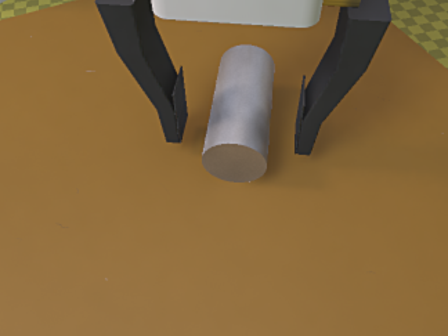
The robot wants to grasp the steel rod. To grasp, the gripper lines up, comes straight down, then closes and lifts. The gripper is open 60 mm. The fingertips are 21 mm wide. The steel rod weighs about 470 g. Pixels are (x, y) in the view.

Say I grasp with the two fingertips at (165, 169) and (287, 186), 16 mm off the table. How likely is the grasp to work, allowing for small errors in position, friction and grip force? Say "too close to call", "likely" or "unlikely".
too close to call
